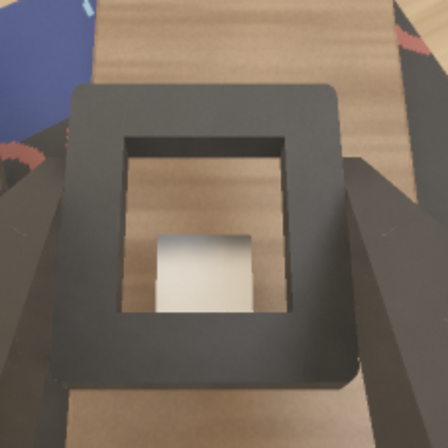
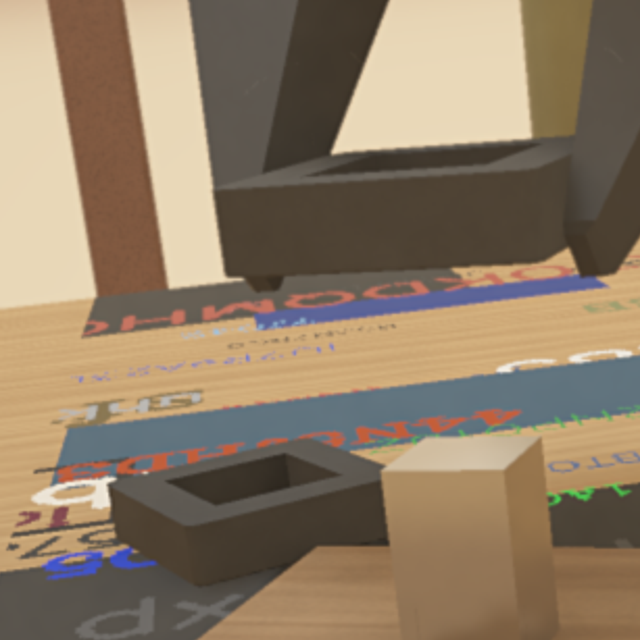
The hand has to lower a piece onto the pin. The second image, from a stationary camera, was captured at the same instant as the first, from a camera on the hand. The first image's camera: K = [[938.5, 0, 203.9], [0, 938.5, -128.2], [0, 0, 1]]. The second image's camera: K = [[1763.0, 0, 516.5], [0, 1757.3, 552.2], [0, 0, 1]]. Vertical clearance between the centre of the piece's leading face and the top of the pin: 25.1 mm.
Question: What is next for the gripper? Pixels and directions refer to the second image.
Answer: It's lined up and straight, so slide it straight on.
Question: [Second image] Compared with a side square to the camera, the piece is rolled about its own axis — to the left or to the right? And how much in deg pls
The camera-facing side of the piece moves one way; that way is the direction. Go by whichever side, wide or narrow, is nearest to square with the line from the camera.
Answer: left, 21°
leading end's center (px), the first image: (204, 237)
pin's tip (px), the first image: (204, 285)
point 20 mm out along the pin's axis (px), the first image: (204, 258)
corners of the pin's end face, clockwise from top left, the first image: (157, 235), (250, 235), (253, 338), (155, 338)
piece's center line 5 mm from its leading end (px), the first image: (204, 228)
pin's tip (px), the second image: (462, 452)
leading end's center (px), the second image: (435, 244)
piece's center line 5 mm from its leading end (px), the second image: (430, 200)
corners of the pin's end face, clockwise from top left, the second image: (380, 470), (425, 437), (541, 435), (503, 469)
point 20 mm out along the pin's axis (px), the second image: (445, 286)
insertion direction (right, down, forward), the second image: [0.09, 0.95, 0.30]
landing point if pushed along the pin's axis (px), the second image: (458, 456)
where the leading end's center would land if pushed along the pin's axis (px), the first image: (204, 274)
